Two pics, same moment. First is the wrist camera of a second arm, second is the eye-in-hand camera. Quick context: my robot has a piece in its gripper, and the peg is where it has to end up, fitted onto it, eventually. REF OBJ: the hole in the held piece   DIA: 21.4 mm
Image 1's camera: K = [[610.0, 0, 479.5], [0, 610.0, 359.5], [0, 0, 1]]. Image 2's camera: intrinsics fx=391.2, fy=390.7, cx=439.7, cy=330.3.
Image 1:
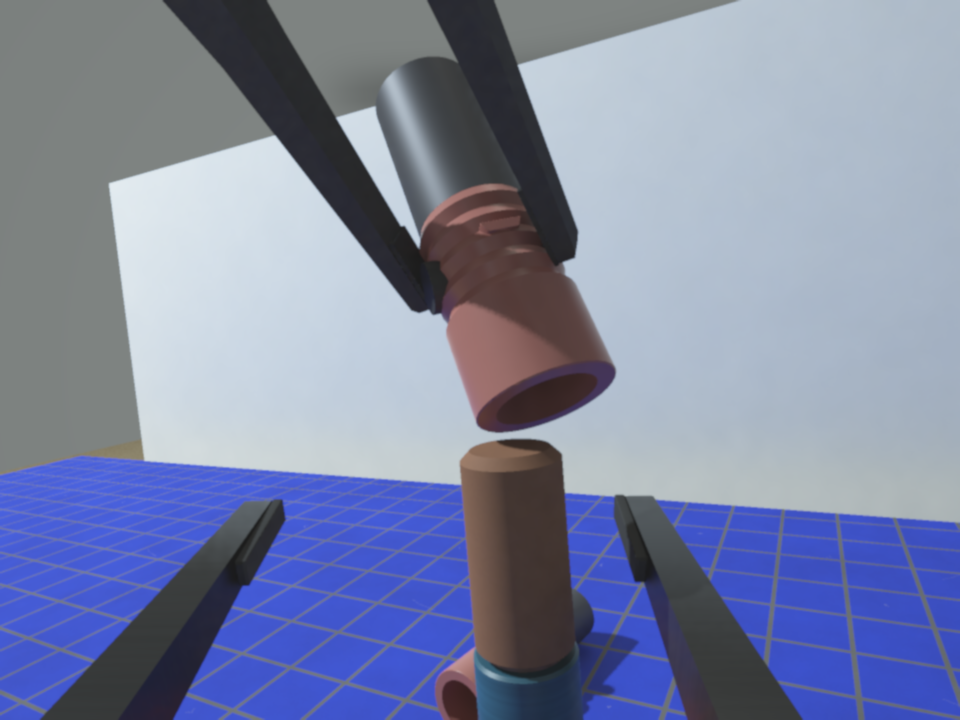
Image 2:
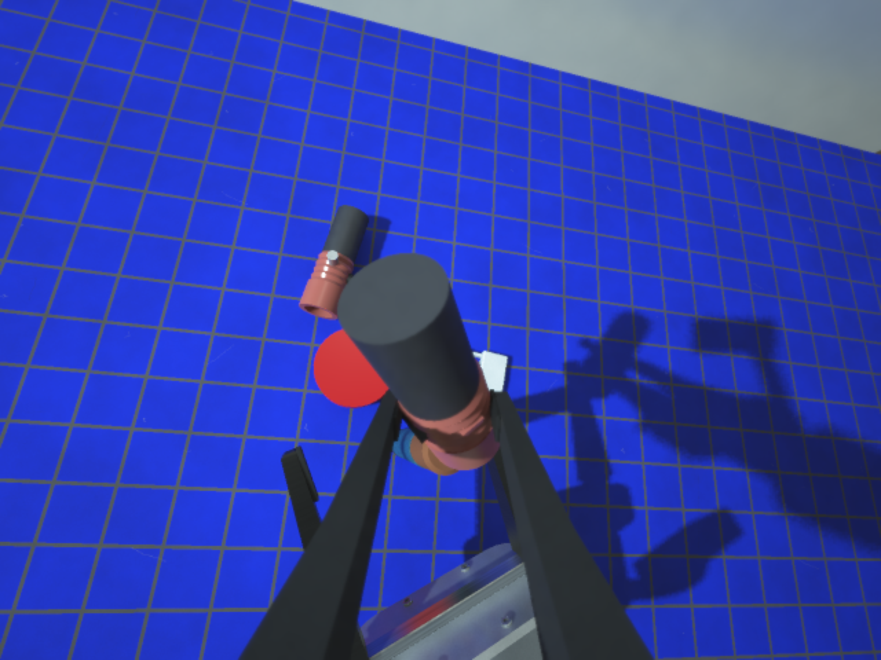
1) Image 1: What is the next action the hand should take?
Swing the piece's back end 16.1° right and 29.1° to the near side, pivoting on its leading end. Move the piece 8 mm left and 5 mm to the near side. Then guide it straight on.
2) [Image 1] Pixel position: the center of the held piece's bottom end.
[547, 400]
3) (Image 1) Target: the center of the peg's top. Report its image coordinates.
[509, 447]
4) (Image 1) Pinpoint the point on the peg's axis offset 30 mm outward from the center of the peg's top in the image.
[497, 291]
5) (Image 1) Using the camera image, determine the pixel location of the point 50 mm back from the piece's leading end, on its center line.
[469, 210]
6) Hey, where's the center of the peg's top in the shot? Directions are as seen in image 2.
[446, 450]
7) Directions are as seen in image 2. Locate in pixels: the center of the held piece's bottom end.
[465, 432]
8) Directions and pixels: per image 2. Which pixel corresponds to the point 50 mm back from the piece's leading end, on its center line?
[433, 373]
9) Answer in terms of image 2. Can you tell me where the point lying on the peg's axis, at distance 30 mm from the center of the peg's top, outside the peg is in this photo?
[466, 453]
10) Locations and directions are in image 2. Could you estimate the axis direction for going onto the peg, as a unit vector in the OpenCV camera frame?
[-0.21, 0.25, 0.95]
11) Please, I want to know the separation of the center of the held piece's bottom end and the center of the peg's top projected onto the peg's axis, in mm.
8 mm
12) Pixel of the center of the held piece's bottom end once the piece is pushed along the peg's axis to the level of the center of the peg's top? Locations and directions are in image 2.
[460, 432]
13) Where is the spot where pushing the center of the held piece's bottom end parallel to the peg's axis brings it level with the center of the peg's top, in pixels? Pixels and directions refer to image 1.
[549, 439]
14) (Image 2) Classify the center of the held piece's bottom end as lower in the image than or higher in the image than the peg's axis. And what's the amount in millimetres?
higher, 7 mm
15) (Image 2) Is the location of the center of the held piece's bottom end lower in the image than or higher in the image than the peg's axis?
higher
